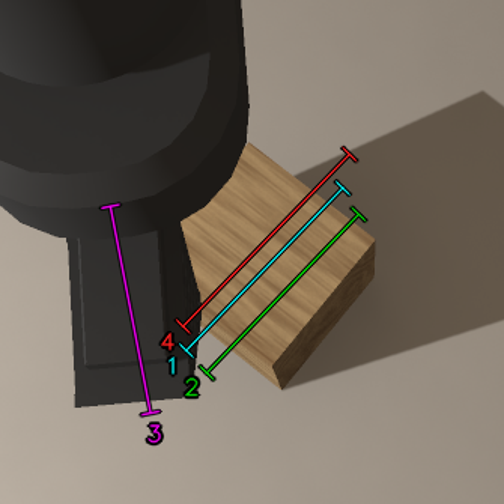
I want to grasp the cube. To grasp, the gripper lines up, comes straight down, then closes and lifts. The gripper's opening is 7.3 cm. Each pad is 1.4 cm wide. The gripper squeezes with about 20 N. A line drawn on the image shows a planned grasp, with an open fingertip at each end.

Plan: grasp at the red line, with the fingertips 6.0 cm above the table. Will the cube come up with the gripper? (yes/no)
no
